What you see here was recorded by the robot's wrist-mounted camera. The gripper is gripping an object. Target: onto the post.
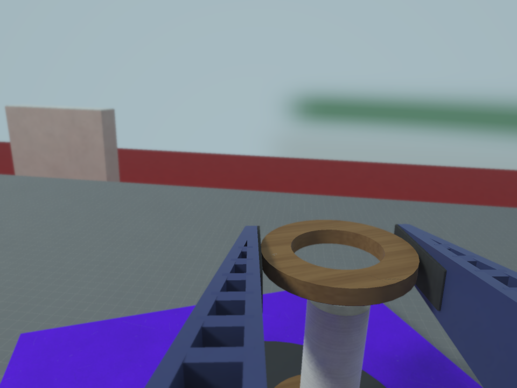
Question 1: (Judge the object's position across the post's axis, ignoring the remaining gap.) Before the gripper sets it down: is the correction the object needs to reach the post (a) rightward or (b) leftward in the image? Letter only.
a
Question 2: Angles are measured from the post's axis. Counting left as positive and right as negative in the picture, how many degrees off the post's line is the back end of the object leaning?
2°
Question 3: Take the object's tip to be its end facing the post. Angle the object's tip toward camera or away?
toward
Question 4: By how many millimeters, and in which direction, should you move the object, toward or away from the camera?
1.7 mm away from the camera
